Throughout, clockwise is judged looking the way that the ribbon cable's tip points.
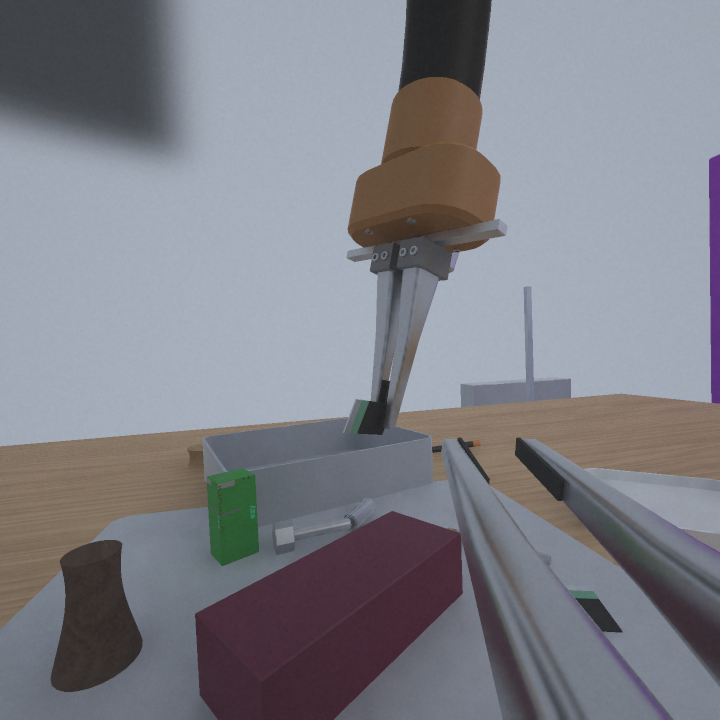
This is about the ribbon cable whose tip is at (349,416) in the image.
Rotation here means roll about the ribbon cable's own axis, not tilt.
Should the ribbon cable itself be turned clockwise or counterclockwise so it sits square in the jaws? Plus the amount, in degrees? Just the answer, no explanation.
Clockwise, 15.6°
